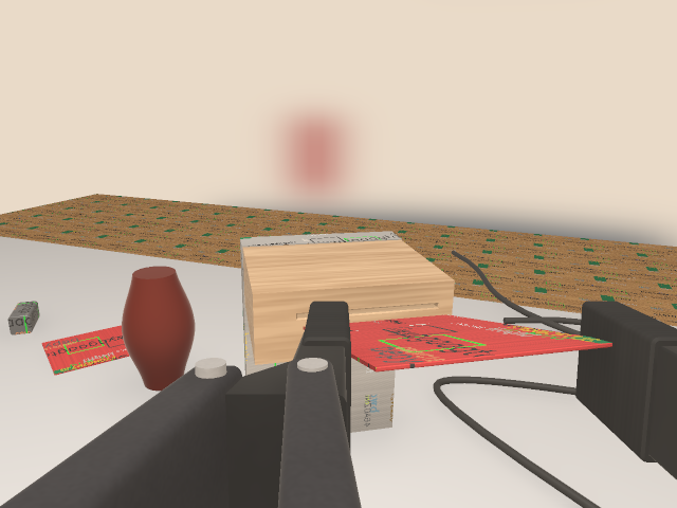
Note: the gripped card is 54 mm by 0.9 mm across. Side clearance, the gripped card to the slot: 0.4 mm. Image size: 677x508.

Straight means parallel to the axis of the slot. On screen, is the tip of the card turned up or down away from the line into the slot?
down

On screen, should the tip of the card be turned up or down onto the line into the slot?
up
